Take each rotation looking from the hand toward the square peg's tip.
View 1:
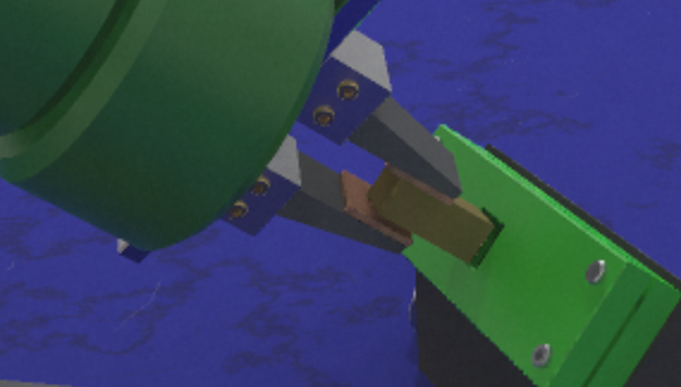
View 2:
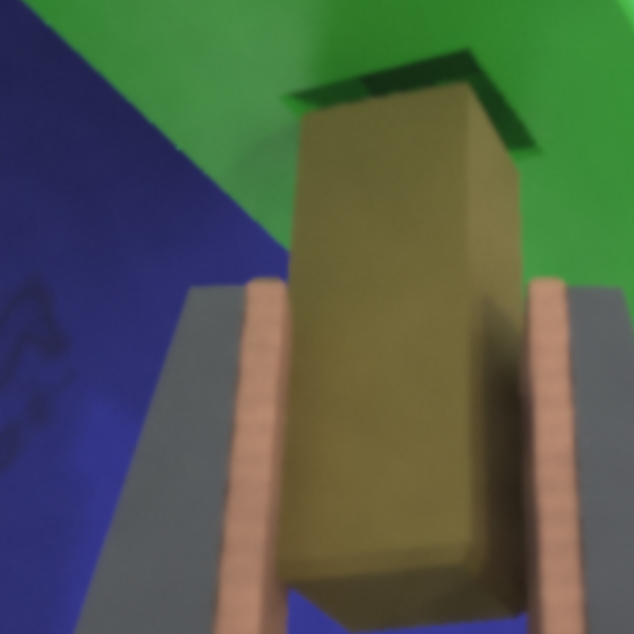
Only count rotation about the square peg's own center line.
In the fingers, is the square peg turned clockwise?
No
